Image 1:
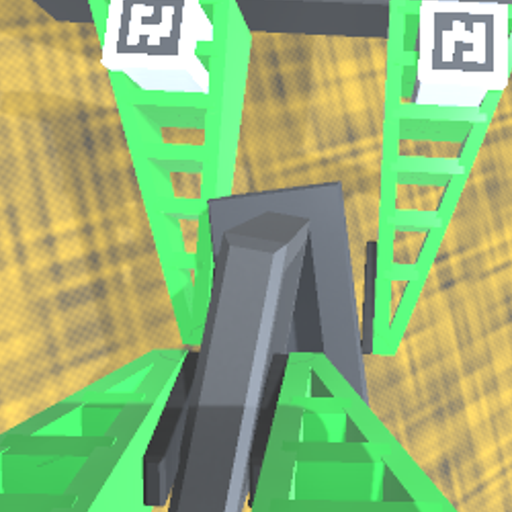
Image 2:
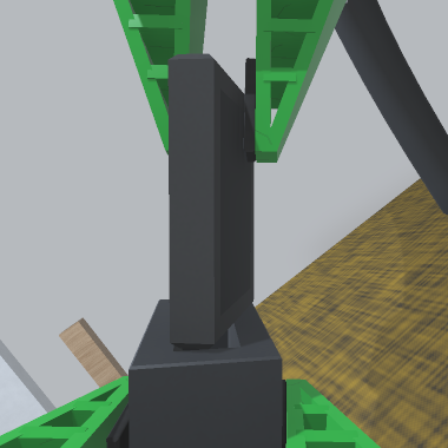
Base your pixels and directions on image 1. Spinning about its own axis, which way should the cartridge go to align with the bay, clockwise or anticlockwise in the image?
It should go anticlockwise.

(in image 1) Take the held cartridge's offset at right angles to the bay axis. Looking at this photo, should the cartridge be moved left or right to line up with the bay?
It should be moved right.

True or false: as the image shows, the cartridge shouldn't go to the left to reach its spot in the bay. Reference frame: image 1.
True

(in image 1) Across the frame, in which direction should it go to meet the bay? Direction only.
right

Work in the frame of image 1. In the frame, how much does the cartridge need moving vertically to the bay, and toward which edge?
4 mm, toward the bottom edge

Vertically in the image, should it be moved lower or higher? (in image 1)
Lower

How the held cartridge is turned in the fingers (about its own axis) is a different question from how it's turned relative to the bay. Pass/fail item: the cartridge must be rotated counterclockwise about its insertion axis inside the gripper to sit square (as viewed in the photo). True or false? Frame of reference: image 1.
True
